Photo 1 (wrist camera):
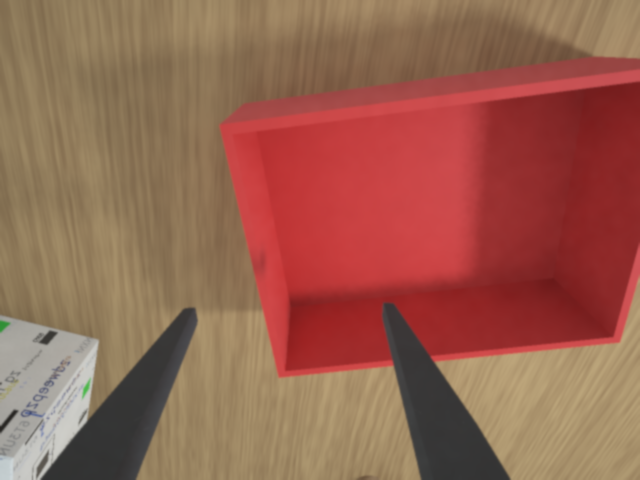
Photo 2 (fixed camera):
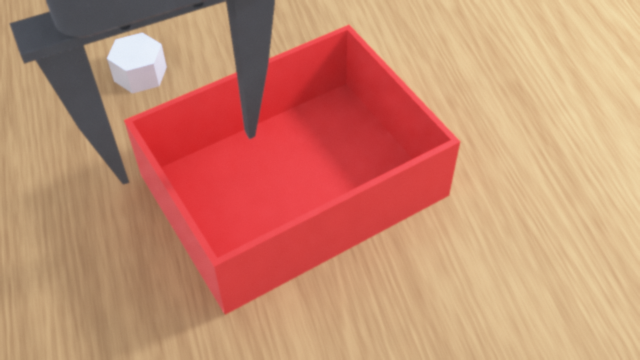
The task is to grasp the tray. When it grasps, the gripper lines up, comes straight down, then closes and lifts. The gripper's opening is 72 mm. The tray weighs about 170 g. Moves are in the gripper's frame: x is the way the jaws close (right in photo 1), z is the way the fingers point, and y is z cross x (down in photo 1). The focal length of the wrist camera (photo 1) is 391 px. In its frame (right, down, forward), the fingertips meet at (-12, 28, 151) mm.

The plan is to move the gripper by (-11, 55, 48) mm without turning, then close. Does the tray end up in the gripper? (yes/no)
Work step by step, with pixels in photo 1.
Open fingertips: (216, 340) and (344, 337)
Their height above the table: 32 mm
Way in: a finger hits the tray at (348, 364).
Answer: no
